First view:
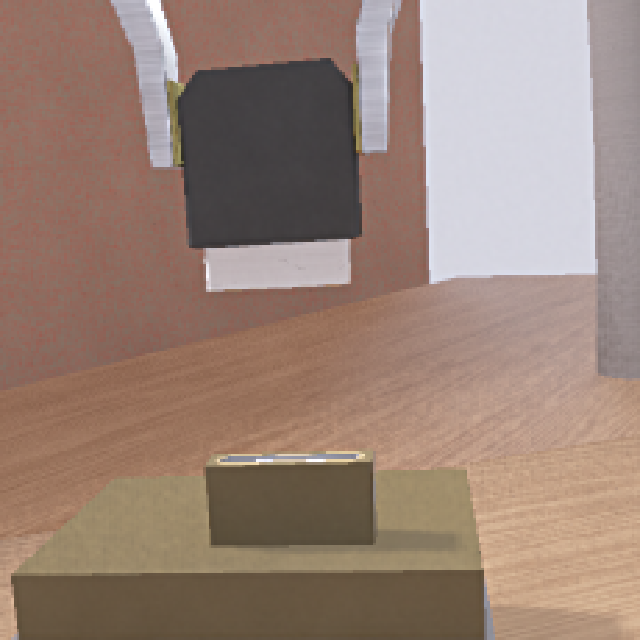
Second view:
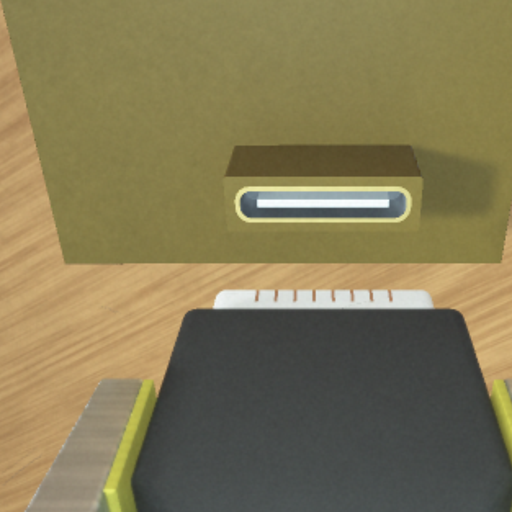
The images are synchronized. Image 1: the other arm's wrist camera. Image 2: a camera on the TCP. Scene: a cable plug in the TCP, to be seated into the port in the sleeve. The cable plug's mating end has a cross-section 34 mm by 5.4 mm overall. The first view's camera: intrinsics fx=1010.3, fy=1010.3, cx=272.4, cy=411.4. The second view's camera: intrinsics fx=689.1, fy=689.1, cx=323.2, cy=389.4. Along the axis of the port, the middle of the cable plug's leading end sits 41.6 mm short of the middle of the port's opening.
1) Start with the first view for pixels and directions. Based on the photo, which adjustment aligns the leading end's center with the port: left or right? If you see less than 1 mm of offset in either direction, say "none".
none

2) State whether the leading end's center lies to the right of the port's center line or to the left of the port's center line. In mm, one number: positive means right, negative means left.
0

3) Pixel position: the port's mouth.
x=289, y=457

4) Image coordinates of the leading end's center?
x=278, y=287

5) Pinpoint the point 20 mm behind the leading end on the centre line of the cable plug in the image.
x=273, y=200

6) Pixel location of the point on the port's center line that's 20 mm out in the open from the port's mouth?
x=284, y=377

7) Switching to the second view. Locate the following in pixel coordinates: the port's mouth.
x=323, y=204

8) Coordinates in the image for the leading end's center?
x=323, y=304

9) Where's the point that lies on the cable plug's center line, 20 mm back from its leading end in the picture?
x=323, y=377

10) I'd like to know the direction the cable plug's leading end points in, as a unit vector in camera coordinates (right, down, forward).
[0.00, -0.59, 0.81]

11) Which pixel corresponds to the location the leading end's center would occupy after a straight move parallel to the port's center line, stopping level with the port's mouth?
x=323, y=205

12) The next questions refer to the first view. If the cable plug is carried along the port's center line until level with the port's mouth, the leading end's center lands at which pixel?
x=289, y=458
